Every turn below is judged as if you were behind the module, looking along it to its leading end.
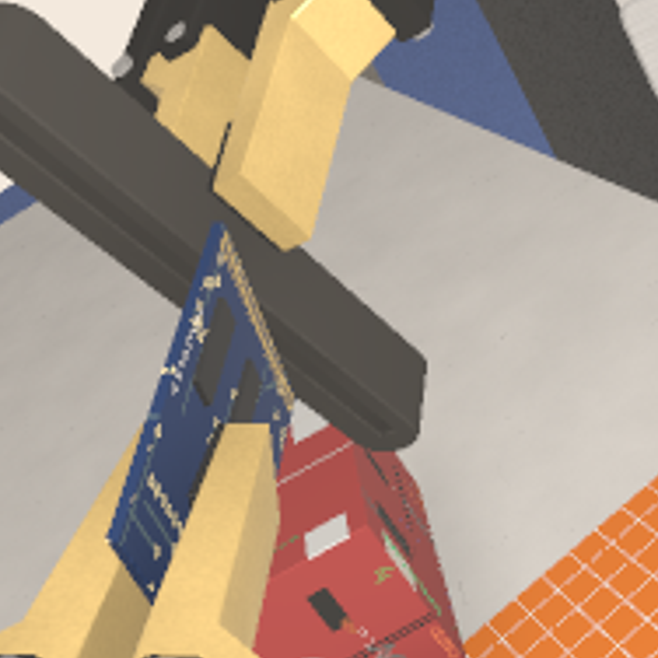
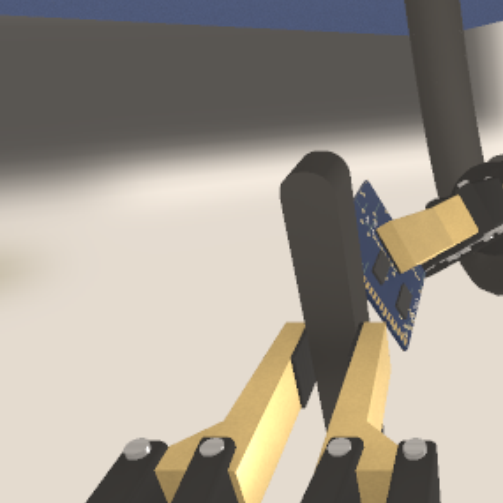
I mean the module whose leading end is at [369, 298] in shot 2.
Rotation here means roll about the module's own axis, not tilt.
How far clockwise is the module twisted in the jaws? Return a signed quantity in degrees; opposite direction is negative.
-6
